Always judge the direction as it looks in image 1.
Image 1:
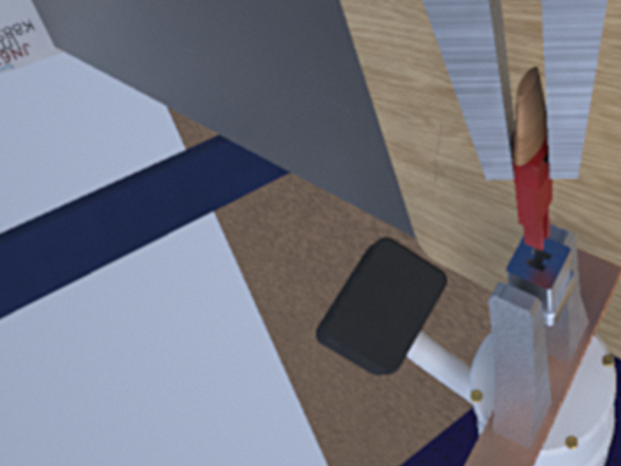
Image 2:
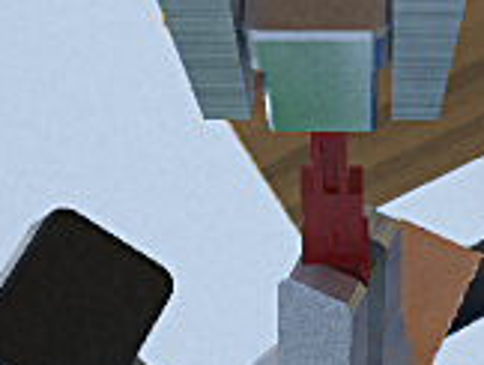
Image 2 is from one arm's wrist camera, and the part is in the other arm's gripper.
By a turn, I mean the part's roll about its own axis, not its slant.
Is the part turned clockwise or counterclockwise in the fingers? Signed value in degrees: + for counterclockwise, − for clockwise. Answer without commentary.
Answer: -26

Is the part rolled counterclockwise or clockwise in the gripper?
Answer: Clockwise
